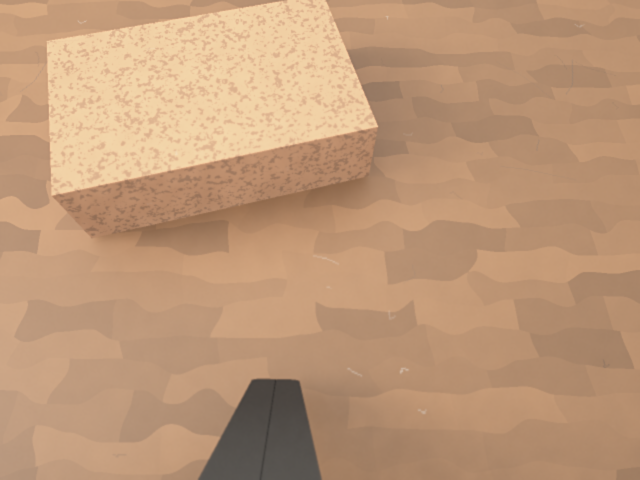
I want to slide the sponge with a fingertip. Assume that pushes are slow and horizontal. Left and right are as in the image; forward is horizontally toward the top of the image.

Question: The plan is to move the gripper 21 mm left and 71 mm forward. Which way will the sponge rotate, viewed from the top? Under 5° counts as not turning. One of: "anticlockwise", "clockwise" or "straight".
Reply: straight

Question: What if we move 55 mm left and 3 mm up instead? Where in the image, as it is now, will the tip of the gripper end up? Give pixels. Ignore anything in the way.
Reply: (59, 381)

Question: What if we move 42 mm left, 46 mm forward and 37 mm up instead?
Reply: (94, 154)
